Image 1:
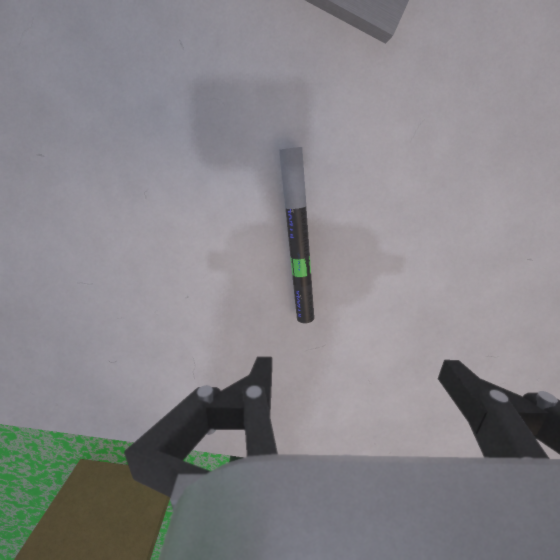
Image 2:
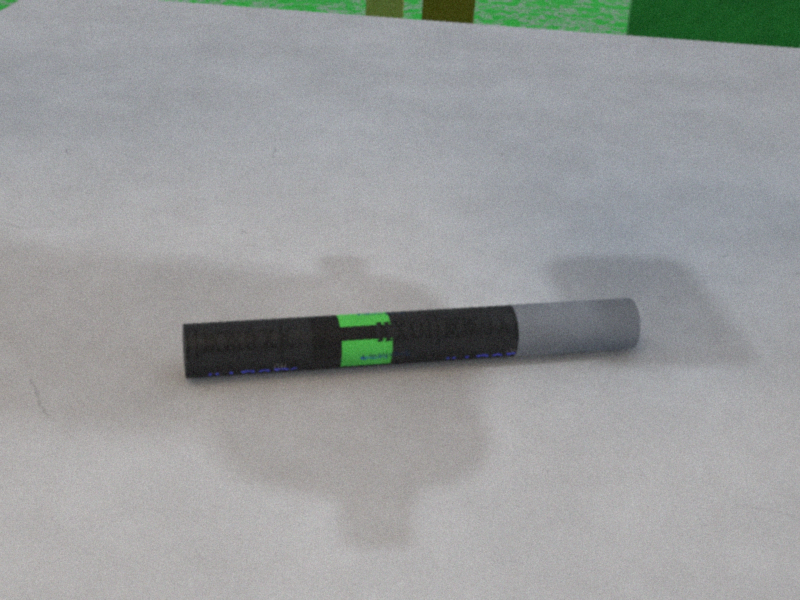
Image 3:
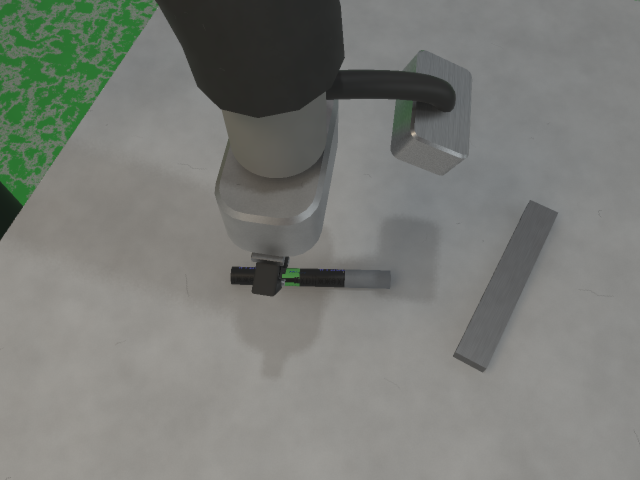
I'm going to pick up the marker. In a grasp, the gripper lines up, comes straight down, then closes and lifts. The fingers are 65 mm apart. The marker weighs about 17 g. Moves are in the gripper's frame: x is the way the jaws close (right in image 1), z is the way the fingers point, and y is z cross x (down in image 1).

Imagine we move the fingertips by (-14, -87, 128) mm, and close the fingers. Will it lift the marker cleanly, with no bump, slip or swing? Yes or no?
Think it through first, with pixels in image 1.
Open fingertips: (258, 134) and (354, 136)
Their height above the table: 9 mm
Way in: clear.
Between the pads: nothing. They close 2 mm to the side of it.
Answer: No

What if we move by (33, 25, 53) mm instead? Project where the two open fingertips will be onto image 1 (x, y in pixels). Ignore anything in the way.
(329, 338) and (437, 340)
